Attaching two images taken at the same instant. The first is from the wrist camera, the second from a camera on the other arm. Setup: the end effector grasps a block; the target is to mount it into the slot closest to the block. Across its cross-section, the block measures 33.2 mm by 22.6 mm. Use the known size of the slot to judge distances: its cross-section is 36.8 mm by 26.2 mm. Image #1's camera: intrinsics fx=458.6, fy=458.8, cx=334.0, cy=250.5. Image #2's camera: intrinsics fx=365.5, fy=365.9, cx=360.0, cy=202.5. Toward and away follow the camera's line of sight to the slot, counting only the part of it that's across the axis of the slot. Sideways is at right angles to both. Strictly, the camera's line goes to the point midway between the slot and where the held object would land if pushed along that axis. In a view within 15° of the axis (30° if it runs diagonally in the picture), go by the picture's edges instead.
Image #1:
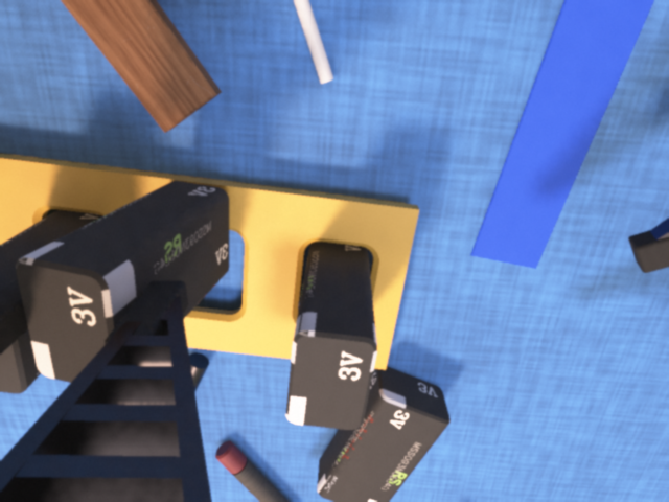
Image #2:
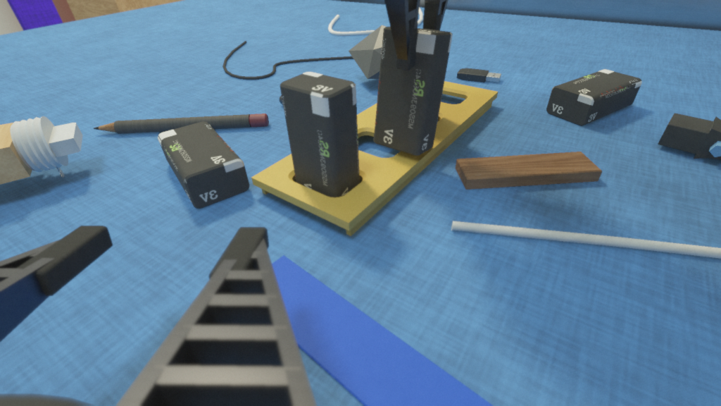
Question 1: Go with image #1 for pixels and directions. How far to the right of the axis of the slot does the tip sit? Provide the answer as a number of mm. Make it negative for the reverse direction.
-11.2
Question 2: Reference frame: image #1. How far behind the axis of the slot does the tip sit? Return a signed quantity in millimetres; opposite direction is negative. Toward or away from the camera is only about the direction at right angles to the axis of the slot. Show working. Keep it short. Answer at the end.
Image #1: tip at [200, 228], slot at [207, 274]
Image #2: tip at [403, 144], slot at [375, 141]
Let g be the gap along the axis, d the offset away from image #1's camera, and s the offset to the right in image #1
s ≈ -11.2 mm
In image #1 it looks -13.0 mm out along the axis: 0.53 g + 0.84 d + 0.05 s = -13.0
In image #2 it looks -2.4 mm out along the axis: 0.88 g + 0.42 d - 0.21 s = -2.4
Solving: g = 2.4 mm, d = -16.3 mm
Answer: -16.3
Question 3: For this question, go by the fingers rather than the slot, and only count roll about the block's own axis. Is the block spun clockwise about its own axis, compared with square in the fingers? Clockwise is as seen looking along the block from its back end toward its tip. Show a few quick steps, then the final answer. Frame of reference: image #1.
Across its tip, its midline runs from [199, 186] to [201, 267]
Square in the fingers, that would run from [195, 185] to [205, 267]
So it's rolled about 6° clockwise
Answer: yes
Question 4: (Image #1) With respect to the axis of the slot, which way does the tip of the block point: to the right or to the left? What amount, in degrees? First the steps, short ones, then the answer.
Tip at [200, 228]
50 mm back along its center line: [110, 297]
If it were straight, that would be at [143, 302]
The difference has a component of 31.2 px to the left
At about 4.1 px/mm, that's 31.2 / 4.1 = 7.6 mm
Its back end leans asin(7.6 / 50) = 9° that way, so its tip points to the right
Answer: right, 9°
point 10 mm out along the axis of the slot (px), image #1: [200, 287]
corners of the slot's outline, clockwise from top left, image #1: [171, 225], [244, 234], [240, 319], [174, 311]
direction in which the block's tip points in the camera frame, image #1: [0.20, -0.40, 0.90]
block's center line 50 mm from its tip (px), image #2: [414, 59]
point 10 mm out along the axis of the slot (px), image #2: [375, 127]
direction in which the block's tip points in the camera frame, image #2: [-0.07, 0.87, 0.49]
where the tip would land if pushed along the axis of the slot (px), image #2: [402, 148]
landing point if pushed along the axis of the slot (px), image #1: [202, 225]
